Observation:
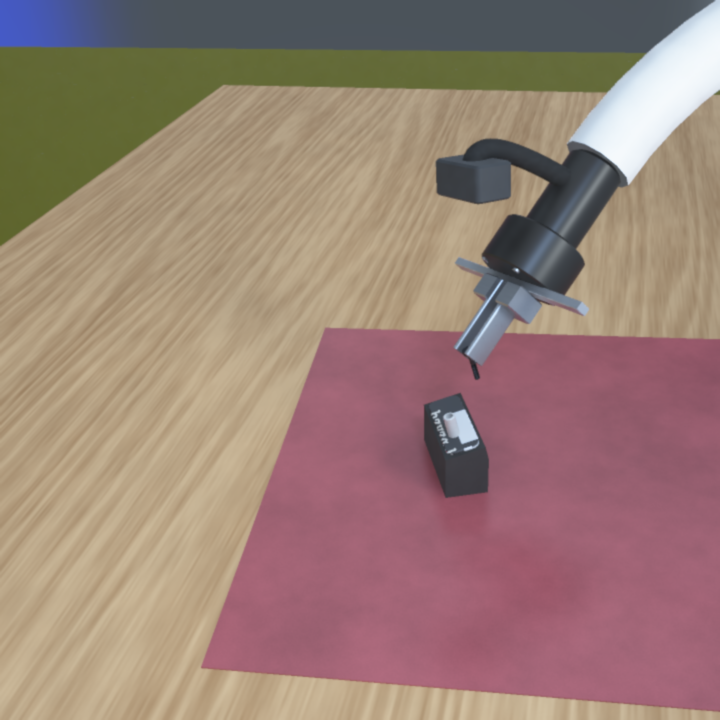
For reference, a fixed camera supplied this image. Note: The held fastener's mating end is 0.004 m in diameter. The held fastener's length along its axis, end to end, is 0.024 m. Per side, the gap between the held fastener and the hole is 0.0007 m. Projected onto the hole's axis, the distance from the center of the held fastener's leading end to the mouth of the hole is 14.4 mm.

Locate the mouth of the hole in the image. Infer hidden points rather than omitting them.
[448, 416]

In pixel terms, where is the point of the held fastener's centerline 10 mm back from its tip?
[473, 366]

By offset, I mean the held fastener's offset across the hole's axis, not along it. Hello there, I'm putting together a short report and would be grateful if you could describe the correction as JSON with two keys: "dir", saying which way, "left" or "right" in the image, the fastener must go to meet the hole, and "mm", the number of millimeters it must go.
{"dir": "left", "mm": 25.4}

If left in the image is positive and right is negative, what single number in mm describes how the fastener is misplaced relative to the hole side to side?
-25.4 mm

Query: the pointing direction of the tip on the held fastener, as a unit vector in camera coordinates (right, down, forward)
[0.30, 0.83, 0.47]

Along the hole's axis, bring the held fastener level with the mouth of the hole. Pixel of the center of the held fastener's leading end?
[481, 395]

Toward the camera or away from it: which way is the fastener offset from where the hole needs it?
Away

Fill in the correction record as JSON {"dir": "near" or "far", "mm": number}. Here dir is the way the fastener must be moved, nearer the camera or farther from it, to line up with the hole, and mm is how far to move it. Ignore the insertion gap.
{"dir": "near", "mm": 13.7}

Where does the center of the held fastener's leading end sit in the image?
[477, 378]

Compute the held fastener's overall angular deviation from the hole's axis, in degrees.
3°

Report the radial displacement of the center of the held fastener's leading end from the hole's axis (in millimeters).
28.9 mm
